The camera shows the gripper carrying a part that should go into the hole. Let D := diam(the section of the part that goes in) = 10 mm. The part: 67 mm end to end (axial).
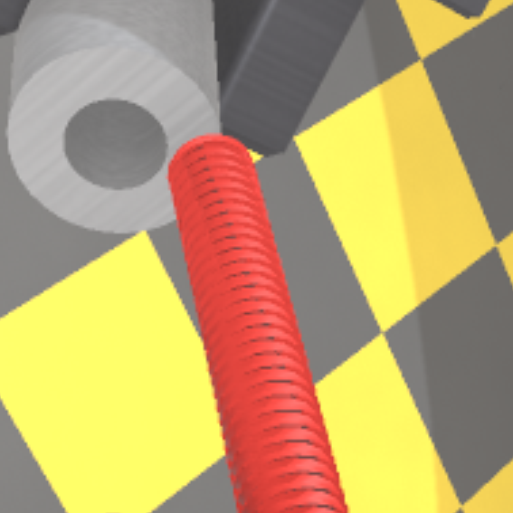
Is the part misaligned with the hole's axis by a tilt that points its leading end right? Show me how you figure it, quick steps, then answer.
Leading end at (210, 170)
50 mm back along its center line: (290, 502)
If it were straight, that would be at (230, 505)
The difference has a component of 60.1 px right
At about 10.99 px/mm, that's 60.1 / 10.99 = 5.5 mm
Its rear end leans asin(5.5 / 50) = 6° that way, so its leading end points left
Answer: no
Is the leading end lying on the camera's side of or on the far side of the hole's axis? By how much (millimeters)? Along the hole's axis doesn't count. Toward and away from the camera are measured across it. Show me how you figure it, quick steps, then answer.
Leading end at (210, 170), hole at (115, 145)
Gap along the axis ≈ 3.6 mm
Pushed straight in, it lands at (209, 150)
Its miss has a component of 4.1 px away from the camera
Scale that way ≈ 7.76 px/mm
Offset = 4.1 / 7.76 = 0.5 mm
Answer: far side, 0.5 mm
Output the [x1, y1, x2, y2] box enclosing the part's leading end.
[168, 132, 253, 206]
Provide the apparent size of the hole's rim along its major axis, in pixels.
105 px
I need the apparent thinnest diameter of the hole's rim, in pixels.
89 px
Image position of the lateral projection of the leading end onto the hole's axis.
(115, 165)
